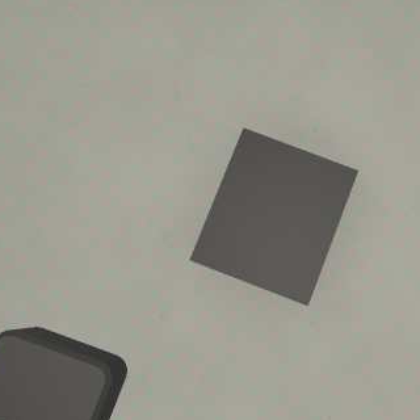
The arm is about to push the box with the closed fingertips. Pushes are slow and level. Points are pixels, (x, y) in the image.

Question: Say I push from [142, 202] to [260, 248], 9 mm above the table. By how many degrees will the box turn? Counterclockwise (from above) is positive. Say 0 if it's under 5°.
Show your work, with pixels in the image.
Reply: In the image, it goes mostly right.
The center of mass is at [275, 217].
The push's line passes below the center of mass.
Pushing right, below the center of mass, turns it counterclockwise.
Answer: 23
